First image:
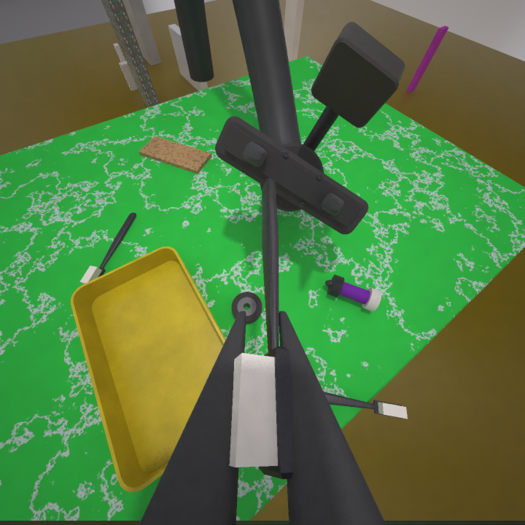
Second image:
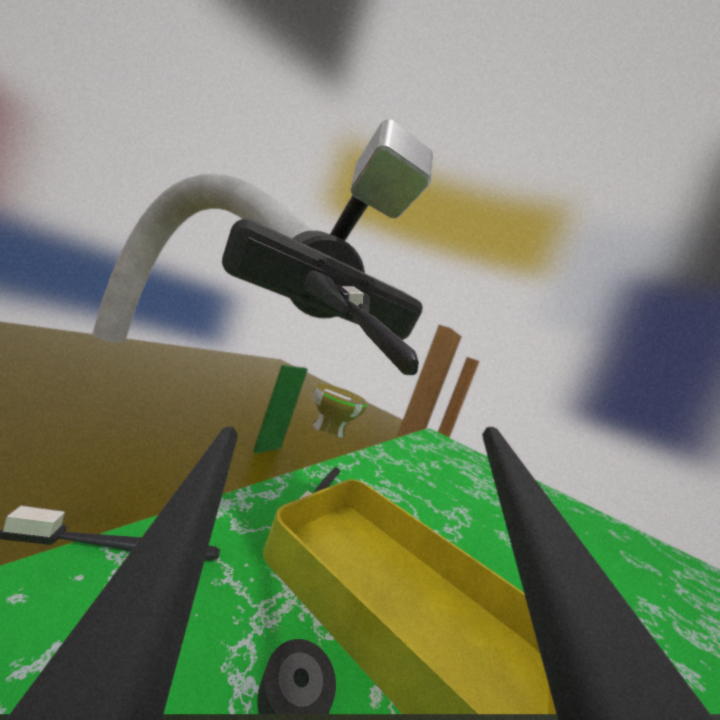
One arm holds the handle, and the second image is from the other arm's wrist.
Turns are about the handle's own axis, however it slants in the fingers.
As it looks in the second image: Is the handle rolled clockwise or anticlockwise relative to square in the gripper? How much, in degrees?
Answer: anticlockwise, 24°
